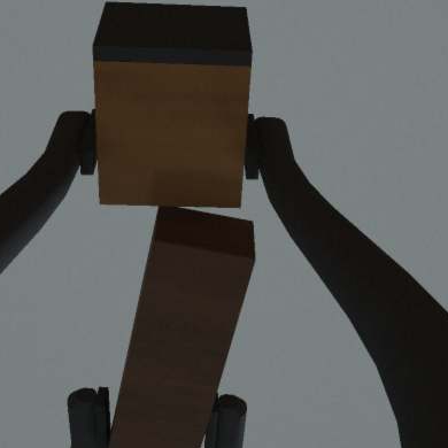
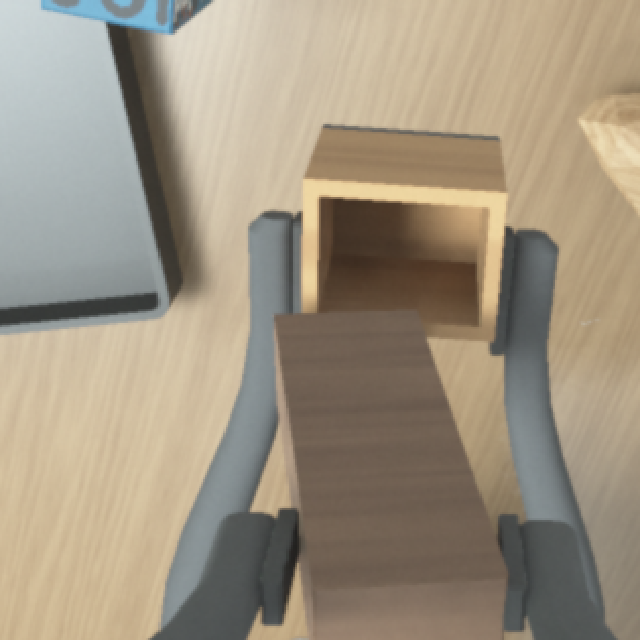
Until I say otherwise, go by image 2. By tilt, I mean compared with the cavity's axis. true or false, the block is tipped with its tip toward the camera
true
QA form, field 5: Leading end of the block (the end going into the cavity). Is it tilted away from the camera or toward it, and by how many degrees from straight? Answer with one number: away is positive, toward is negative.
-3°
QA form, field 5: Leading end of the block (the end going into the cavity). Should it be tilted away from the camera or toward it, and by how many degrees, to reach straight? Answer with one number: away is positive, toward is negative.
3°
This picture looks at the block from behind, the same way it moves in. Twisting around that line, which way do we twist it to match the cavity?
Clockwise.
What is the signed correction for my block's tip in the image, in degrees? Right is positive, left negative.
10°
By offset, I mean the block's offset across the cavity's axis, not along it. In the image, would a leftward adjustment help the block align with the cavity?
No
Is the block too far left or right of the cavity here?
left
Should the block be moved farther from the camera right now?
No
